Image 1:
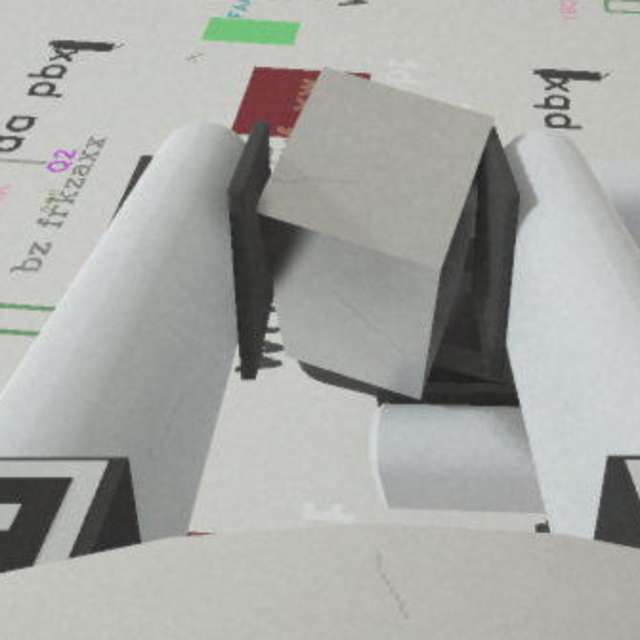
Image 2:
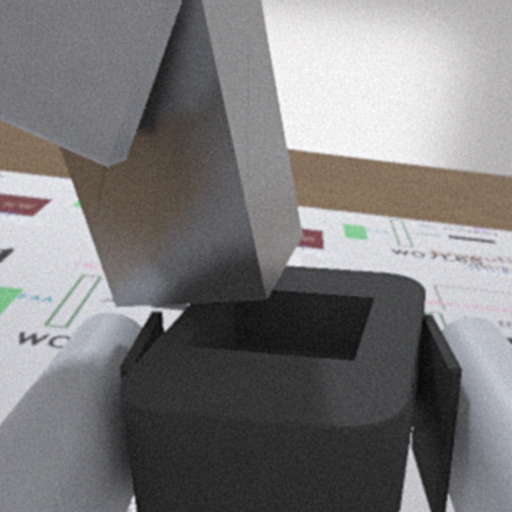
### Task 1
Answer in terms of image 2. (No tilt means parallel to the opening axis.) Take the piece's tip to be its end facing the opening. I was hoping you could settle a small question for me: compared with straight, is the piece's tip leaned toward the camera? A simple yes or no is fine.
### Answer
No
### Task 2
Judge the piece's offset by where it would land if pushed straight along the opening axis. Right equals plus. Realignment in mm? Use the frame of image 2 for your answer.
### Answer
10.2 mm
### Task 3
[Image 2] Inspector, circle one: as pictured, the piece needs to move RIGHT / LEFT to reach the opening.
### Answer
Right
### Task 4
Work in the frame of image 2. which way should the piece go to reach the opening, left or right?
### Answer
right
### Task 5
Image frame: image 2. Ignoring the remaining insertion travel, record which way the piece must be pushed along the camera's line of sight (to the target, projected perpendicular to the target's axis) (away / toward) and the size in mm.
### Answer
Toward, 9.3 mm
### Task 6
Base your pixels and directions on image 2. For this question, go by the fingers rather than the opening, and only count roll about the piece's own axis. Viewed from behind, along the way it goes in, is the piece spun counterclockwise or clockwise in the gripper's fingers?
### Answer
clockwise
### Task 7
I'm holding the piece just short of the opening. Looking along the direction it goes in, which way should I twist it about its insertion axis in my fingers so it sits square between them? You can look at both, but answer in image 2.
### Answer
Counterclockwise
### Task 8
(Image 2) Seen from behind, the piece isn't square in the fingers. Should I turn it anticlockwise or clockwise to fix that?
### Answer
anticlockwise
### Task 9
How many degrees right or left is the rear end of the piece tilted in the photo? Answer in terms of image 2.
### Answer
9.6° left.
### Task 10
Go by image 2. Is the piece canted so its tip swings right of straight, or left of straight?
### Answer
Right
